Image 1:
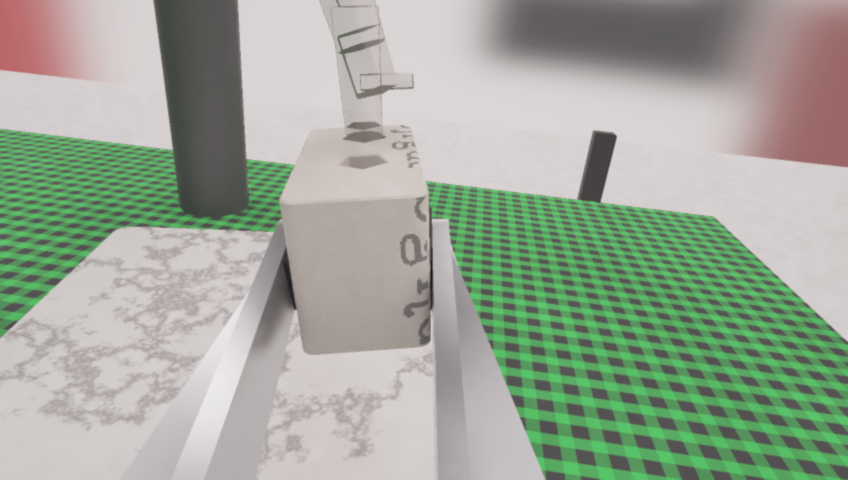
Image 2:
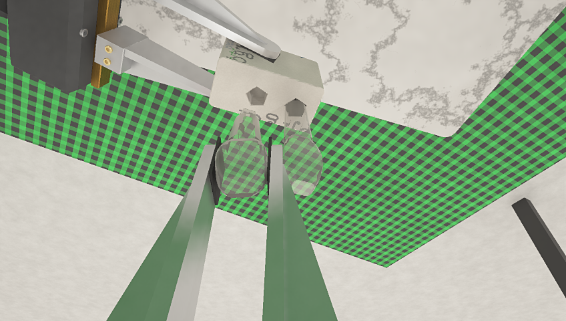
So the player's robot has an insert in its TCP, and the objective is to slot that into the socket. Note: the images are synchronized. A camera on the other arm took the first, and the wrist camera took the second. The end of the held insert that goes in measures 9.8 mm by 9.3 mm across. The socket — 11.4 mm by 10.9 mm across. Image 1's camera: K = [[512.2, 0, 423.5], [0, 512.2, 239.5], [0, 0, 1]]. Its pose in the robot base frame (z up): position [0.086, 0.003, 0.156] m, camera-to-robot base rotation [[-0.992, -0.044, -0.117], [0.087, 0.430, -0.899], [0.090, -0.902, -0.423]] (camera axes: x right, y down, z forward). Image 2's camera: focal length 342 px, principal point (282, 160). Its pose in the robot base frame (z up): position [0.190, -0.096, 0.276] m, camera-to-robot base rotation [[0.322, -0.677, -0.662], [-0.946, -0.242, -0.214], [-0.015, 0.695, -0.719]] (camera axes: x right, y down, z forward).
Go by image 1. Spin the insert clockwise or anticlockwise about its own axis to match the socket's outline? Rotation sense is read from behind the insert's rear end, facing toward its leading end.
Clockwise

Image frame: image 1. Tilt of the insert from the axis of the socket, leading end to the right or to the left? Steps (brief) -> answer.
Leading end at (375, 91)
10 mm back along its center line: (360, 43)
If it were straight, that would be at (372, 41)
The difference has a component of 11.9 px to the left
At about 4.89 px/mm, that's 11.9 / 4.89 = 2.4 mm
Its rear end leans asin(2.4 / 10) = 14° that way, so its leading end points to the right
So: Right

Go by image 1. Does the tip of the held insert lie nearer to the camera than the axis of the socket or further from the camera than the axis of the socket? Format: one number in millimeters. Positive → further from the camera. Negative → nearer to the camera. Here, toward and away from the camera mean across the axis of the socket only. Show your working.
Image 1: leading end at (375, 91), socket at (363, 160)
Image 2: leading end at (247, 117), socket at (256, 97)
Let g be the gap along the axis, d the offset away from image 1's camera, and s the offset to the right in image 1
s ≈ 3.9 mm
In image 1 it looks 14.5 mm out along the axis: 0.96 g + 0.29 d = 14.5
In image 2 it looks -3.6 mm across the axis (right is positive): 0.99 d - 0.16 s = -3.6
Solving: g = 16.0 mm, d = -3.0 mm
So: -3.0
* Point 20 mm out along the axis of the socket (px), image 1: (356, 71)
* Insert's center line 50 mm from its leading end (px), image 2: (243, 156)
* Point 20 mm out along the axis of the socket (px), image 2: (254, 116)
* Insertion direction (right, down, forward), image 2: [-0.01, -0.61, 0.79]
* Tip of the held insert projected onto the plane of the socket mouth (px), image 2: (249, 101)
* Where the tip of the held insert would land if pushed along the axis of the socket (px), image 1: (380, 163)
